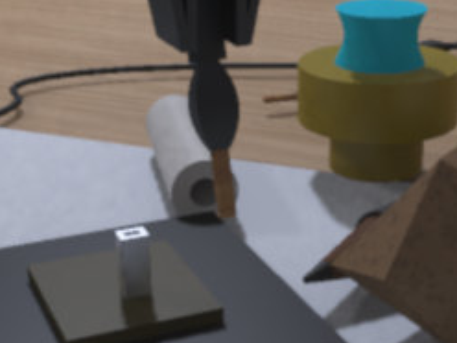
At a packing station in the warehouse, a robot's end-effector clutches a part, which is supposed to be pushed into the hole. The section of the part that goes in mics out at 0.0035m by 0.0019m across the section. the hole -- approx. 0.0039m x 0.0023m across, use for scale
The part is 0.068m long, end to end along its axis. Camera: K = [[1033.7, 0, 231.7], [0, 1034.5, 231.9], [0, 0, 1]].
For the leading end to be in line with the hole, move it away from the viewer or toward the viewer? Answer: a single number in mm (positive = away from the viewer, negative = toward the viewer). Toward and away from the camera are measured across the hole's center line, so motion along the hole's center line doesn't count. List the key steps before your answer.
Leading end at (227, 217), hole at (131, 233)
Gap along the axis ≈ 12.1 mm
Pushed straight in, it lands at (229, 271)
Its miss has a component of 42.3 px toward the viewer
Scale that way ≈ 1.97 px/mm
Offset = 42.3 / 1.97 = 21.5 mm
=> 21.5
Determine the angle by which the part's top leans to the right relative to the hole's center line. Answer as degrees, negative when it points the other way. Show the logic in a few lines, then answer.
Leading end at (227, 217)
30 mm back along its center line: (208, 67)
If it were straight, that would be at (224, 71)
The difference has a component of 13.8 px to the left
At about 5.18 px/mm, that's 13.8 / 5.18 = 2.7 mm
Its top leans asin(2.7 / 30) = 5° that way, so its leading end points to the right
=> -5
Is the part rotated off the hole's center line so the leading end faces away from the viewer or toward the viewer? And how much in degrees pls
Toward, 13°
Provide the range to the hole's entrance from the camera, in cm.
23.3 cm
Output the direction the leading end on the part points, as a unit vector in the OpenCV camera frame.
[0.12, 0.97, 0.20]
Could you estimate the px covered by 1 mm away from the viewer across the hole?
1.8
